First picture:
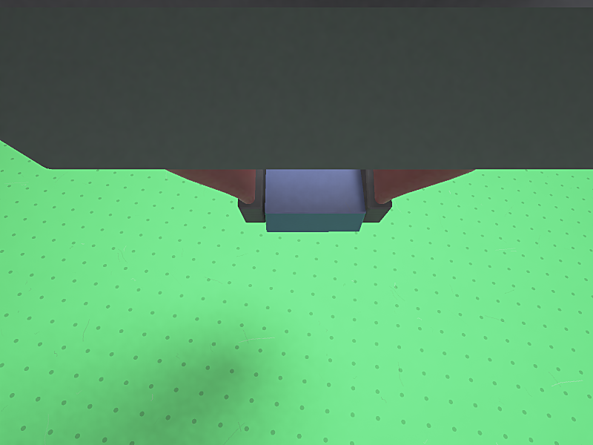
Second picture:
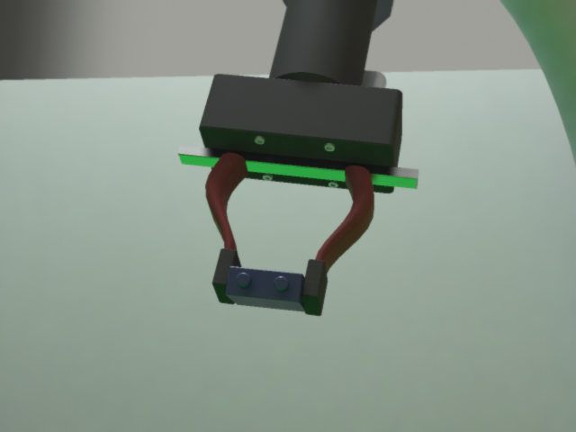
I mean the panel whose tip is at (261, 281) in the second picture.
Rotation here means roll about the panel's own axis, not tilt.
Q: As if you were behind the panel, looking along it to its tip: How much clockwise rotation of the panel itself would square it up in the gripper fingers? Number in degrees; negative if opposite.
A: -2

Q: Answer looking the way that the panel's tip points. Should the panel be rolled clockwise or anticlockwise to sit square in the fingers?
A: anticlockwise
